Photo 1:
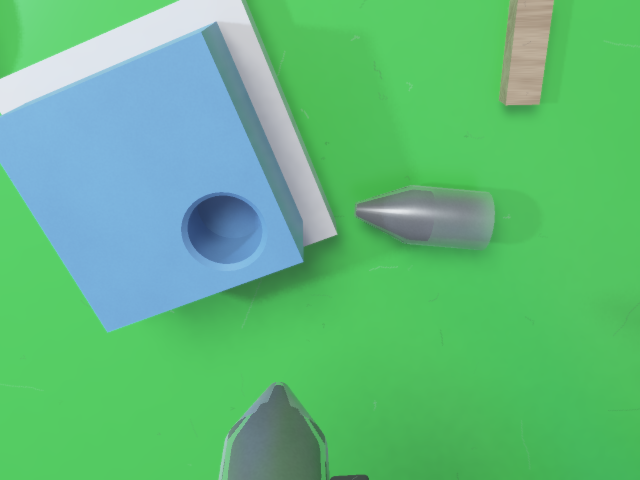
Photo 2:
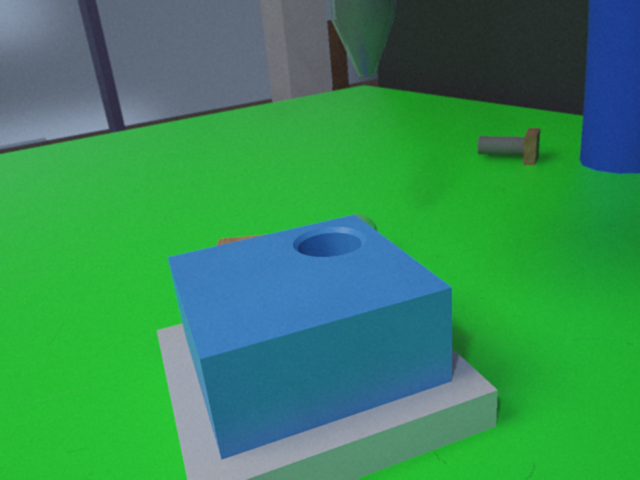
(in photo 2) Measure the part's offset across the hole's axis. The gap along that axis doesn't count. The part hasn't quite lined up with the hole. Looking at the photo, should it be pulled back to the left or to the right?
It should be pulled back to the left.
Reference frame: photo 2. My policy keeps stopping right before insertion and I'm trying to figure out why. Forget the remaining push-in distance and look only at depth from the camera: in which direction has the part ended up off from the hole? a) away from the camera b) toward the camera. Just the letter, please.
a
